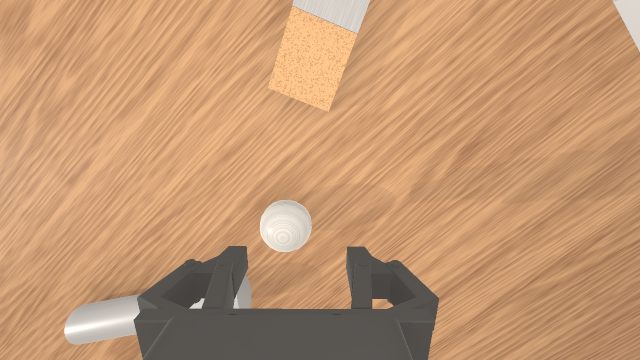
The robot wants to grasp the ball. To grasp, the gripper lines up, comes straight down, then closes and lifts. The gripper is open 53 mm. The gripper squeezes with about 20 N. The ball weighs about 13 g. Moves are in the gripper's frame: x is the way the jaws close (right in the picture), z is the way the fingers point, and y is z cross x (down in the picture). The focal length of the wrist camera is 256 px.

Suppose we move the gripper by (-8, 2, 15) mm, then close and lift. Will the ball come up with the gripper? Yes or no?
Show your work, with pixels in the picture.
Open fingertips: (241, 246) and (331, 247)
Their height above the table: 38 mm
Way in: clear.
Between the pads: nothing. They close 4 mm short of it.
Answer: No
